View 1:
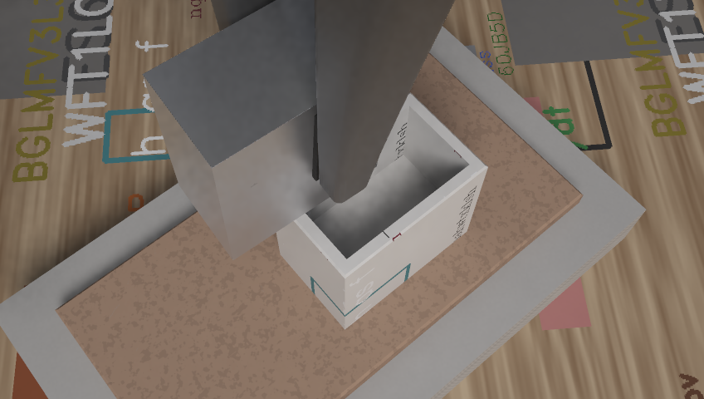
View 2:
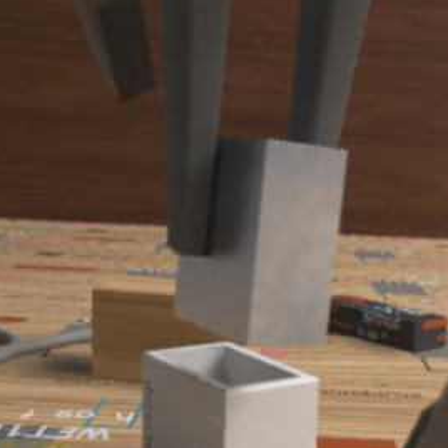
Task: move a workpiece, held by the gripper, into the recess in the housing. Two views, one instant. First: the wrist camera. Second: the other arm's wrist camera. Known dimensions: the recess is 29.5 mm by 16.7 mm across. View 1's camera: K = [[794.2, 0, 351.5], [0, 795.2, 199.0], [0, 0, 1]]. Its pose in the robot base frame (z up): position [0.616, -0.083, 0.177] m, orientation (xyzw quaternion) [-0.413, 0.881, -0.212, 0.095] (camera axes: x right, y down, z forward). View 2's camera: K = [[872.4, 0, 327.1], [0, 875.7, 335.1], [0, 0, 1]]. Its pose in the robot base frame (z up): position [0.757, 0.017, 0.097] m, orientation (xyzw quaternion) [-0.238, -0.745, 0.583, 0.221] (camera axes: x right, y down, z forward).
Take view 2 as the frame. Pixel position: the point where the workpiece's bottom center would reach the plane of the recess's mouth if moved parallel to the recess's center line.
[244, 389]
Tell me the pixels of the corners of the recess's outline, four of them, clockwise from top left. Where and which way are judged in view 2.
[158, 352], [225, 344], [302, 376], [230, 387]
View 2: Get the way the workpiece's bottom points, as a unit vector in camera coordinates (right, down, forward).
[-0.11, 0.98, 0.17]
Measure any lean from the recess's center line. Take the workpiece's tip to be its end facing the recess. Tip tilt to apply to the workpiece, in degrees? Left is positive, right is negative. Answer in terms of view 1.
-3°
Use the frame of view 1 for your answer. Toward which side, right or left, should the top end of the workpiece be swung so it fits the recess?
left
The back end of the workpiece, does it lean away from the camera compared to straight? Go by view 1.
No
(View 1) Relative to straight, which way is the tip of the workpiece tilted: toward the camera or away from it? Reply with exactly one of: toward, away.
away
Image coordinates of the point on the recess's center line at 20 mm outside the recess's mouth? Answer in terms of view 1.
[384, 119]
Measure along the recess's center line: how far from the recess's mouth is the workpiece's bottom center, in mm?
11.4 mm
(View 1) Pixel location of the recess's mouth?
[379, 178]
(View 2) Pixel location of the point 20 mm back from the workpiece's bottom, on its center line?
[256, 220]
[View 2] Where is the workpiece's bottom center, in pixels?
[245, 329]
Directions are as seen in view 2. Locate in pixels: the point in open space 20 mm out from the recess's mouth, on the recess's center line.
[230, 268]
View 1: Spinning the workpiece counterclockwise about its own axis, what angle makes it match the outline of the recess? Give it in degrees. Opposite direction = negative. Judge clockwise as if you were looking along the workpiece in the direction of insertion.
3
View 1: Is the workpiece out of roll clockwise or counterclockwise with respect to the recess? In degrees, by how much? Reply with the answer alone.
3° clockwise
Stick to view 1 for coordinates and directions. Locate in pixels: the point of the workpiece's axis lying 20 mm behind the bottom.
[276, 116]
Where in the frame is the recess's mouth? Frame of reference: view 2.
[227, 364]
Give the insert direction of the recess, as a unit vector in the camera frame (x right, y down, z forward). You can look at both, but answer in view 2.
[-0.05, 0.97, 0.22]
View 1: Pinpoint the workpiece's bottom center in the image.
[279, 176]
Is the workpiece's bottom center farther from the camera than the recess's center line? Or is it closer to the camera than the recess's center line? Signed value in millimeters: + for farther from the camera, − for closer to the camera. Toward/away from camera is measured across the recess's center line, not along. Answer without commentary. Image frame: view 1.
-5.0
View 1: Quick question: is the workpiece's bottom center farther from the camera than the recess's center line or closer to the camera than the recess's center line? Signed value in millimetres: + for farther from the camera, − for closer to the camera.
-5.0
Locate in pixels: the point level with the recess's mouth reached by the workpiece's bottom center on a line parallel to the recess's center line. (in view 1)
[284, 206]
